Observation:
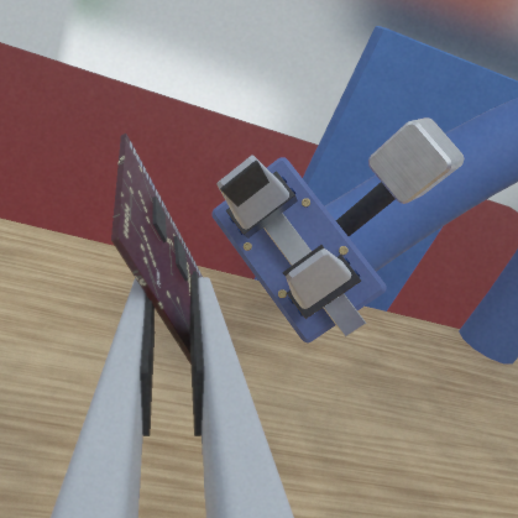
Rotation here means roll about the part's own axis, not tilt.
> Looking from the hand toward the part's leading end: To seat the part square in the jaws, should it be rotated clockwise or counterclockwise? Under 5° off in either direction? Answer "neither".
clockwise
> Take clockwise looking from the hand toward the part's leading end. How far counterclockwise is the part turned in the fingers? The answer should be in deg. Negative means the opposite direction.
+24.7
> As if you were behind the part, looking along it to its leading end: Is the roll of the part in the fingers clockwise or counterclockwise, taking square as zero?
counterclockwise
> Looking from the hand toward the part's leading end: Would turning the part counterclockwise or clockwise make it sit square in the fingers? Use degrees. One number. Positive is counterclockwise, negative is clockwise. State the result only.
-24.7
